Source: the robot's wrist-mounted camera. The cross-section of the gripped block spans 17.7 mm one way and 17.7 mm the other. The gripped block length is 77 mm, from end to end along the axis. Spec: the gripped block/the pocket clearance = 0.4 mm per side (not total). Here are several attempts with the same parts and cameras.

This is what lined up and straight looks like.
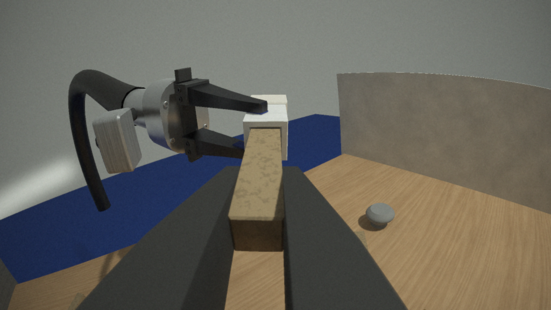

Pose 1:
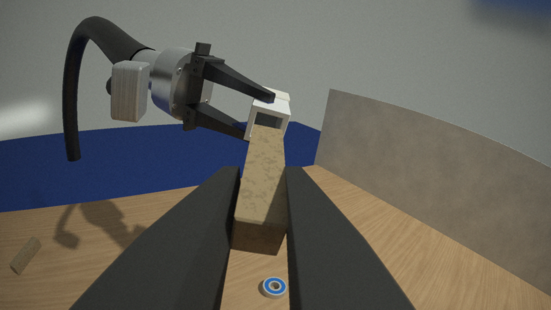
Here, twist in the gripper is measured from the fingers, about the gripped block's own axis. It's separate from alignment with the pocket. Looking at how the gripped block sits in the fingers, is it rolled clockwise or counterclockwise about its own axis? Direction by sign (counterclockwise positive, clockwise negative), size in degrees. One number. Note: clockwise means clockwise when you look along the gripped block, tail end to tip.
-13

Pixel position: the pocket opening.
(266, 127)

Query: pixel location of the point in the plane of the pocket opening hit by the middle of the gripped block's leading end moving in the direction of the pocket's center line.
(266, 127)

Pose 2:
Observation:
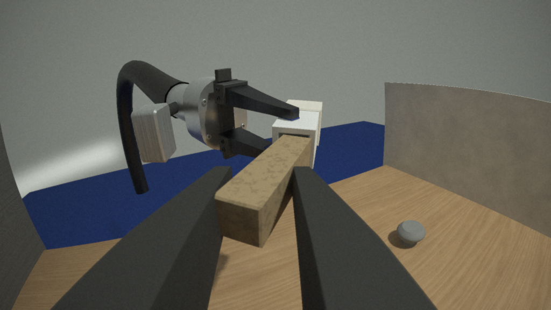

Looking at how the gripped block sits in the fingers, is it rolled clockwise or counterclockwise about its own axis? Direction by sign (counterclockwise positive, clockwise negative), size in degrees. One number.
-2

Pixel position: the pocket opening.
(293, 148)

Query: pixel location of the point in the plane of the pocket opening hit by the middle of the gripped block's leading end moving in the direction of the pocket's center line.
(297, 148)
